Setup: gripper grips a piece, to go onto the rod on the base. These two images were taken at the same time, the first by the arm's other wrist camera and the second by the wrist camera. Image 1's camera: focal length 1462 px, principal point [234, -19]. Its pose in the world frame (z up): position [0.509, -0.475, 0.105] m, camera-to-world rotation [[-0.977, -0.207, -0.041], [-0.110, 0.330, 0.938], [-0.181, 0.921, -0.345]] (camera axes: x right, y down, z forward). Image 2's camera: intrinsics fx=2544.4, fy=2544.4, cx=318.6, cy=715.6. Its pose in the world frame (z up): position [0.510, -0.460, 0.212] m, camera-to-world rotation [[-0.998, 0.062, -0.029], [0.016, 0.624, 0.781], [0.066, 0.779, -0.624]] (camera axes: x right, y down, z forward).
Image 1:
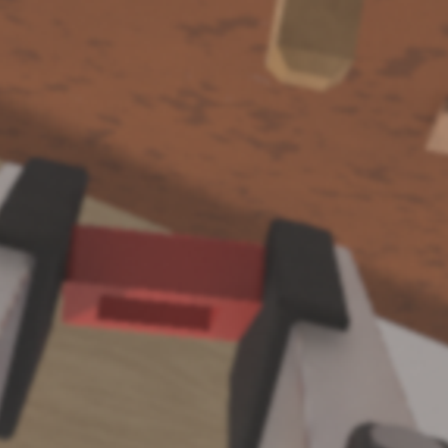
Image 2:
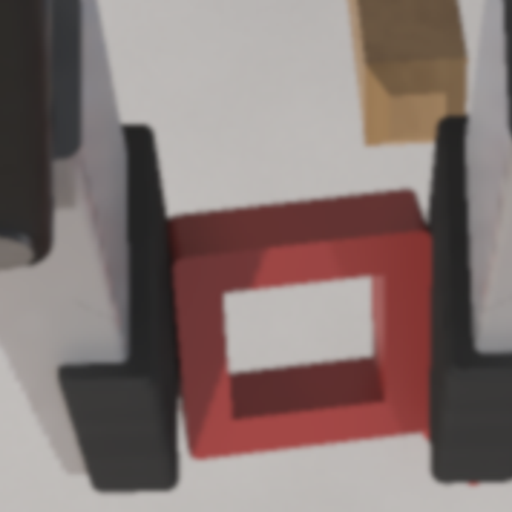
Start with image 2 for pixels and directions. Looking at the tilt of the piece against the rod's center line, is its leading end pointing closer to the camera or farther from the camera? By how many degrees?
Farther, 5.1°

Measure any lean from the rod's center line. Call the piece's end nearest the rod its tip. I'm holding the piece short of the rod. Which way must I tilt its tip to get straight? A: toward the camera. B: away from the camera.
A

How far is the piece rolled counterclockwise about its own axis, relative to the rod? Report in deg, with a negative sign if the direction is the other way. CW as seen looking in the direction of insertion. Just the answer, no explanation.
0.0

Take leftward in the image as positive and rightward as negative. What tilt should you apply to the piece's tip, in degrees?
-5.7°

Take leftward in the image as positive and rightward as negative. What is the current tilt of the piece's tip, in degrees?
5.7°
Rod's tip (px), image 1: [305, 80]
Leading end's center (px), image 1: [162, 256]
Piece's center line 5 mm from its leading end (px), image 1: [156, 312]
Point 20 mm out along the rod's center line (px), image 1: [269, 291]
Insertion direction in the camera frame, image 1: [0.18, -0.92, 0.35]
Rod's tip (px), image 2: [417, 117]
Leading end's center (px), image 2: [294, 303]
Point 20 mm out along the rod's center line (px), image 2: [444, 306]
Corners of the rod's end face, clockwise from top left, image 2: [389, 96], [446, 93], [445, 138], [389, 141]
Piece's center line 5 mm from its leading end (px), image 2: [306, 348]
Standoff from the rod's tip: 18.9 mm
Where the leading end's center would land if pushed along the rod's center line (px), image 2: [279, 124]
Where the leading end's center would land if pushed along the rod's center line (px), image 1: [202, 58]

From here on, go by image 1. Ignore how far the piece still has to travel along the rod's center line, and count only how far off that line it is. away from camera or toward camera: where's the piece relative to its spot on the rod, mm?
toward camera, 0.8 mm

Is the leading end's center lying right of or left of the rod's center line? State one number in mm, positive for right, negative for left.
-10.0

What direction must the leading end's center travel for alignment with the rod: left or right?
Right
